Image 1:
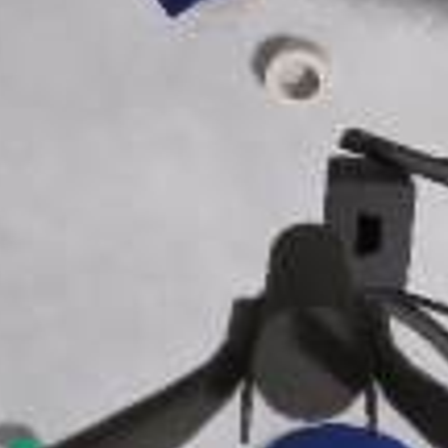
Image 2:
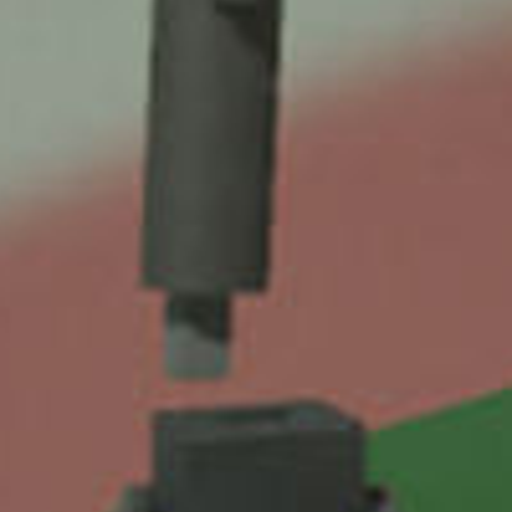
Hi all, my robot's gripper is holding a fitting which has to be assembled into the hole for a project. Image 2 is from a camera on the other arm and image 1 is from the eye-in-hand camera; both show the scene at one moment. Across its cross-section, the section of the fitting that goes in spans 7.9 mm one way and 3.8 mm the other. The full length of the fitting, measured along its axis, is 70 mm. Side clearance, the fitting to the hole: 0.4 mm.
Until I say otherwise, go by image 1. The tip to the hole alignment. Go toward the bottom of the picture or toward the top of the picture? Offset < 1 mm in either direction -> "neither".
up
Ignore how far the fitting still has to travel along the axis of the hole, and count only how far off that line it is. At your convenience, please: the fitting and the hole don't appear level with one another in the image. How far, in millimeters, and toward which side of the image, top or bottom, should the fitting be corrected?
Toward the top, 2.5 mm
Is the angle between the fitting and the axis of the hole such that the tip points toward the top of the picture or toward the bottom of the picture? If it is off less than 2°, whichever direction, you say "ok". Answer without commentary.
down
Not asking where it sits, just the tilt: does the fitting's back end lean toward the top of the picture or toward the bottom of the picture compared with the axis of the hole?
up
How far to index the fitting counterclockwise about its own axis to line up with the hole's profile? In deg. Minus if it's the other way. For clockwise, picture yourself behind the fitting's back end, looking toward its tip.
-3
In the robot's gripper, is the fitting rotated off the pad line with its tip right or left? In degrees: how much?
0°
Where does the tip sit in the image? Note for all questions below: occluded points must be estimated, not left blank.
[307, 252]
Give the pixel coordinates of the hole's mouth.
[369, 235]
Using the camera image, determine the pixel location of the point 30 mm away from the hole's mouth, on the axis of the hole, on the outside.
[378, 282]
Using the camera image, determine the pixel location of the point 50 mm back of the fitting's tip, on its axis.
[309, 323]
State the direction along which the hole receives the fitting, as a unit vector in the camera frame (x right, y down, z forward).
[-0.02, -0.31, 0.95]
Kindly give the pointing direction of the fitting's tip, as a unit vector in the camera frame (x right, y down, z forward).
[-0.02, -0.24, 0.97]
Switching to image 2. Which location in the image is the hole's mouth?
[255, 416]
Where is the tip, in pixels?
[200, 377]
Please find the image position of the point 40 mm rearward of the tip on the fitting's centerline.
[216, 24]
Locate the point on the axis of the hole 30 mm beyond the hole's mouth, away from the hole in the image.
[249, 134]
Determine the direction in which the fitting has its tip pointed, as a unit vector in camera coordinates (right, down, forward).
[-0.05, 0.97, 0.24]
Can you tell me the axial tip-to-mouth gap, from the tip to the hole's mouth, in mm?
2.7 mm
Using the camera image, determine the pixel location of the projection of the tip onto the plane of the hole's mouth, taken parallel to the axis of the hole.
[201, 401]
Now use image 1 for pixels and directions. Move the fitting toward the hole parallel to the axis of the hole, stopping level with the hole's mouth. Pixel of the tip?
[307, 248]
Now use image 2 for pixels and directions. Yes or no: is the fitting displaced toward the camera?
No
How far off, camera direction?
9.7 mm too far from the camera.
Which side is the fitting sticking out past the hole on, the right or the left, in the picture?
left
